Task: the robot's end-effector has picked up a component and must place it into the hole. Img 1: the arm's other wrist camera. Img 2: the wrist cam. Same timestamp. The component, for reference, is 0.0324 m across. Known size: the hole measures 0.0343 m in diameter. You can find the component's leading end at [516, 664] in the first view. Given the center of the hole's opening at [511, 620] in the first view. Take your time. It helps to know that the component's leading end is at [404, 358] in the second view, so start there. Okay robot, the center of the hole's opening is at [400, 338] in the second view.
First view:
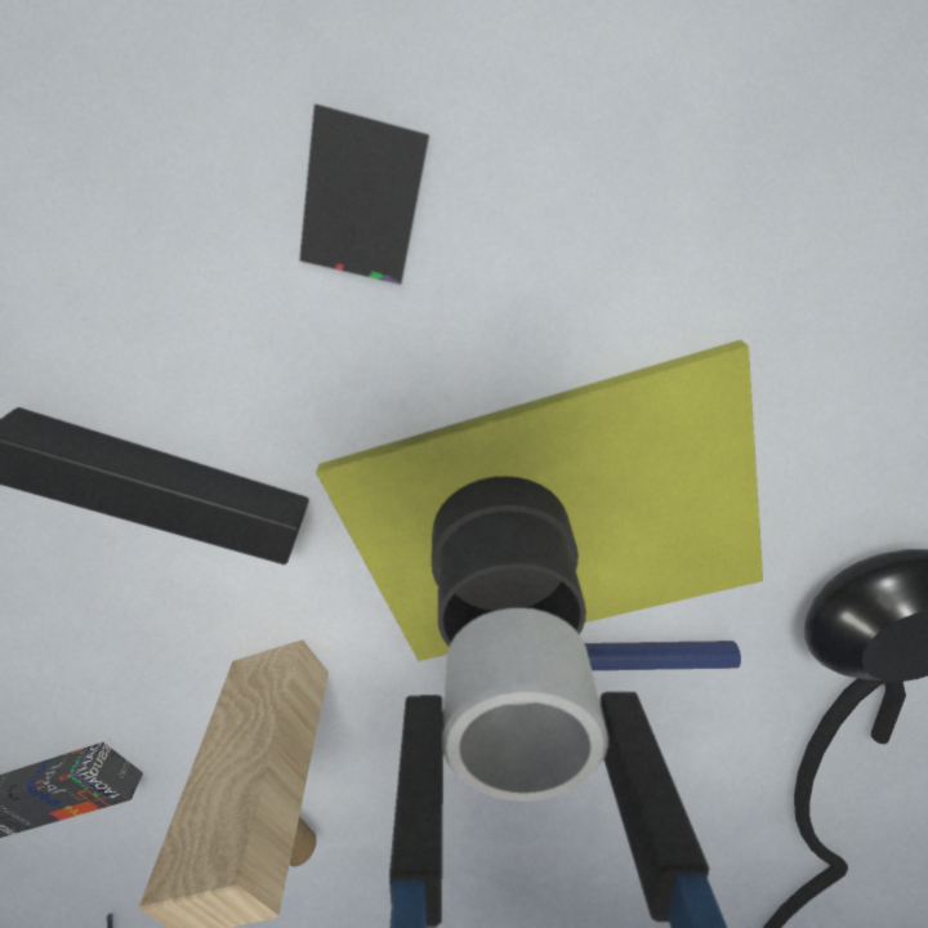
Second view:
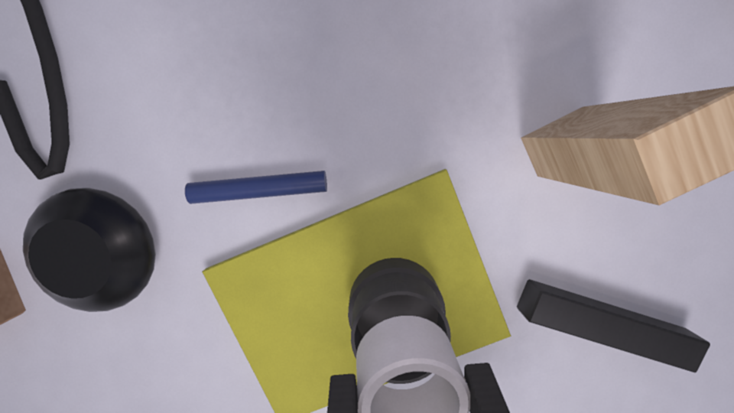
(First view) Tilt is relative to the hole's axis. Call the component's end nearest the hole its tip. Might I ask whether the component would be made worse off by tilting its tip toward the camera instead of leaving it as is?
No
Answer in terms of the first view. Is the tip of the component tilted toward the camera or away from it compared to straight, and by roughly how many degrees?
Away from the camera, 7.0°
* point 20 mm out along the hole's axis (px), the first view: [520, 689]
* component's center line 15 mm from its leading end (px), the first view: [521, 718]
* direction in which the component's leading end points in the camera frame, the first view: [0.02, -0.42, 0.91]
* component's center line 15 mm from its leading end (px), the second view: [411, 390]
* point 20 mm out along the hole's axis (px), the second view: [405, 370]
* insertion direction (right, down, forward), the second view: [0.00, -0.17, 0.98]
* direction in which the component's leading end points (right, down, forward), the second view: [-0.05, -0.28, 0.96]
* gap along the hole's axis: 13.3 mm
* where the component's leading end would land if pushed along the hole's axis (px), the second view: [401, 338]
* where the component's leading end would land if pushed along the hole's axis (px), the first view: [511, 620]
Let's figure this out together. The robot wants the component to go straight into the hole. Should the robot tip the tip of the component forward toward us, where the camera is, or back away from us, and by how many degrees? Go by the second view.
Back away from us, 6.9 degrees.
